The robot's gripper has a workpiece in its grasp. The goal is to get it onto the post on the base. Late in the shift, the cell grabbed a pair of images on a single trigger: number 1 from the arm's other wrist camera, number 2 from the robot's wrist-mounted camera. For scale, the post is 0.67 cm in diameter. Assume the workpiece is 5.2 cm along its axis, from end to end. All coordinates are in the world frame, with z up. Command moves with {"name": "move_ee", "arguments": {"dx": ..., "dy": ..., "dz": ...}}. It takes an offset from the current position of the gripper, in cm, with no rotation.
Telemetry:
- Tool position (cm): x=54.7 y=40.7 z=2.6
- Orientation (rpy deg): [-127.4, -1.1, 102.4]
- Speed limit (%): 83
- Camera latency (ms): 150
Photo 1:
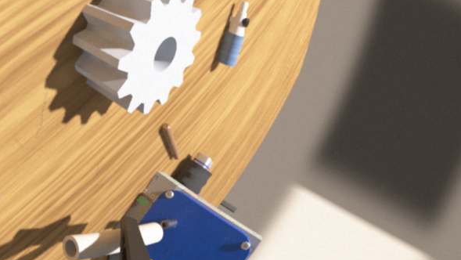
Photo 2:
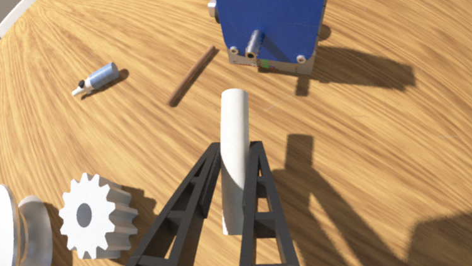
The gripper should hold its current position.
{"name": "move_ee", "arguments": {"dx": 0.0, "dy": 0.0, "dz": 0.0}}
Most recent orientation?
[-127.4, -1.1, 102.4]
